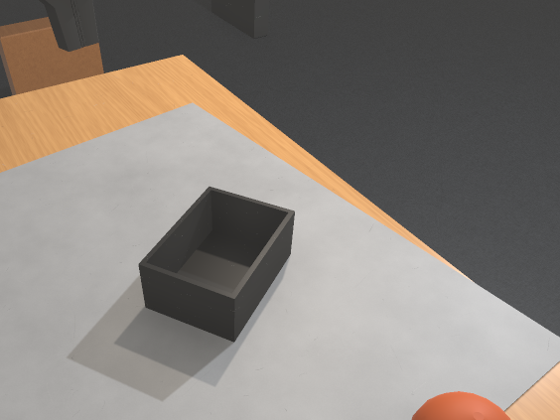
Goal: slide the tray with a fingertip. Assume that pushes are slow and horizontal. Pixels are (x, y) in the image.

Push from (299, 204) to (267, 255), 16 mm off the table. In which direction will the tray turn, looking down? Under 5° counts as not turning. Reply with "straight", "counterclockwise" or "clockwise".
clockwise
